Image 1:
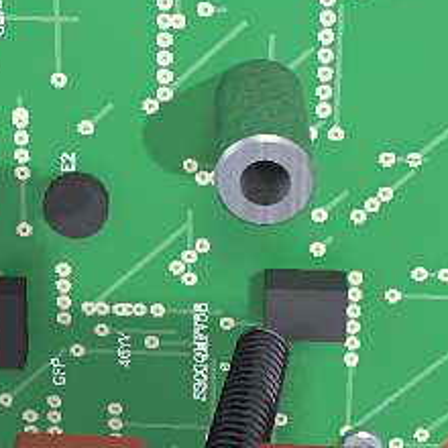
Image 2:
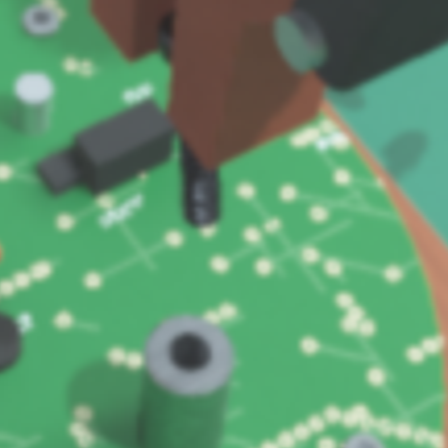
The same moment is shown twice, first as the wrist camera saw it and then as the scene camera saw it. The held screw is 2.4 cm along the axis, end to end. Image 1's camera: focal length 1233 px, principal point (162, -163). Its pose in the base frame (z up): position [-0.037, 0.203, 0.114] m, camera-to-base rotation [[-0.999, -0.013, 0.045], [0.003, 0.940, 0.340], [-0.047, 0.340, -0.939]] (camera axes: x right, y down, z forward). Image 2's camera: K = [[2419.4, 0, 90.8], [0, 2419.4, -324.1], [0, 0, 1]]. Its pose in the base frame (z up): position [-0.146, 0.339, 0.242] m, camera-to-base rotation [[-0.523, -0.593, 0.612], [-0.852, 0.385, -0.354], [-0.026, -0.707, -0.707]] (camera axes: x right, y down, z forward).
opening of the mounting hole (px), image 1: (265, 183)
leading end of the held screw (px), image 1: (263, 349)
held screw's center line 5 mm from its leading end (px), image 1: (250, 396)
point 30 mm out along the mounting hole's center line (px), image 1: (280, 428)
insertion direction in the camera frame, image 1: [0.05, -0.27, 0.96]
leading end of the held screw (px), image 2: (202, 215)
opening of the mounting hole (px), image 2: (189, 352)
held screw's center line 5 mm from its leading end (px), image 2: (200, 176)
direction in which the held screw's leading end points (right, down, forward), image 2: [0.07, 0.84, 0.54]
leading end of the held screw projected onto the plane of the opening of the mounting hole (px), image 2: (187, 344)
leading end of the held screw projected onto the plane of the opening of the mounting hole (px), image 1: (255, 180)
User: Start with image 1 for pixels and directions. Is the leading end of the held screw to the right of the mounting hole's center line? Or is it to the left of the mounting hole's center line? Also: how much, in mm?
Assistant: left, 0.8 mm
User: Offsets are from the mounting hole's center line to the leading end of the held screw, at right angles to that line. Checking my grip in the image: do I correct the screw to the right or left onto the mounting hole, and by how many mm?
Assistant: Right, 0.8 mm
